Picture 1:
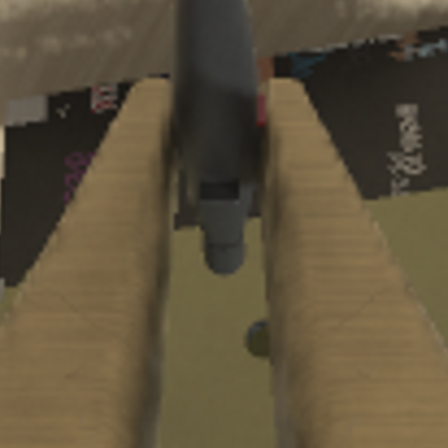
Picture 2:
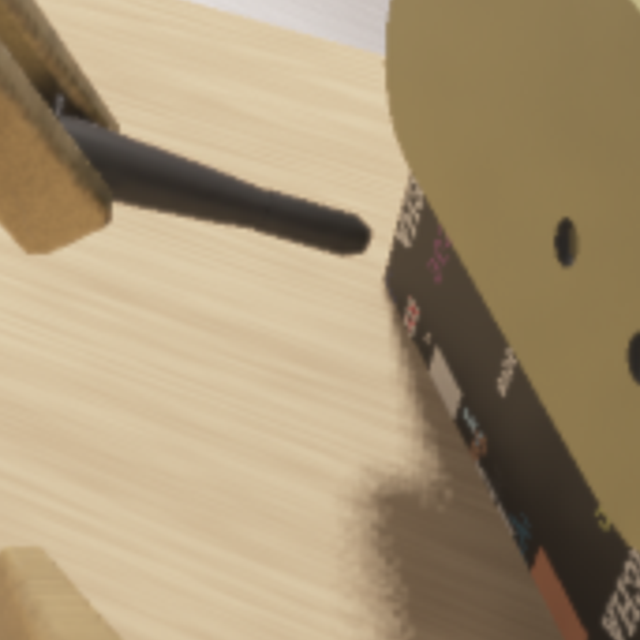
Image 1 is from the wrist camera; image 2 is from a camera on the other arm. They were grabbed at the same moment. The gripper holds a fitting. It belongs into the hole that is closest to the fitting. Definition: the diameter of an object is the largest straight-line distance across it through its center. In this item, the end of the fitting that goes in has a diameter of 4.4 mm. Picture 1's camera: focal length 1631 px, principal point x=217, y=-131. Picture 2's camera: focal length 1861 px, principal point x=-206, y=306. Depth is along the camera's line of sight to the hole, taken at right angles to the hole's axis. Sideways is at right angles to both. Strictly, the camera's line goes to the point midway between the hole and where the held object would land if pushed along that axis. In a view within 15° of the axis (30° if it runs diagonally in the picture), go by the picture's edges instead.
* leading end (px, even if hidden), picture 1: x=224, y=260
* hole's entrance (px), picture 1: x=265, y=338
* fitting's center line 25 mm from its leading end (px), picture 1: x=220, y=178
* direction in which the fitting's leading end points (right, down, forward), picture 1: [0.02, 0.52, 0.86]
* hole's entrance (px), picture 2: x=566, y=242
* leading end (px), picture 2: x=366, y=240
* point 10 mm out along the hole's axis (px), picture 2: x=465, y=246
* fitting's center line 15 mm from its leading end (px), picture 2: x=218, y=197
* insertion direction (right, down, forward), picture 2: [1.00, -0.03, 0.05]
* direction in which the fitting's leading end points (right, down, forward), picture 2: [0.96, 0.28, 0.02]
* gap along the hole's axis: 20 mm
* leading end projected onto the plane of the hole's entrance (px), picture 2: x=569, y=234
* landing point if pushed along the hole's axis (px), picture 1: x=265, y=346
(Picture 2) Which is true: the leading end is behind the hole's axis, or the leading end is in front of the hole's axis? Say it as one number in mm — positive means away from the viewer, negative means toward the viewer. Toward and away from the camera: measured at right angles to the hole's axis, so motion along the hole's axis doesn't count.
-1
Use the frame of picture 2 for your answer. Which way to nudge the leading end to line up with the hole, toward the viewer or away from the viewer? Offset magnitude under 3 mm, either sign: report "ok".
ok
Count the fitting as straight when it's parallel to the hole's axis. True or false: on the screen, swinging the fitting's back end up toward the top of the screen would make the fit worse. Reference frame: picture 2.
True
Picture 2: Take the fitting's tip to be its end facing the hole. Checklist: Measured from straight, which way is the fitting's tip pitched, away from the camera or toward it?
The tip is pitched 2° toward the camera.
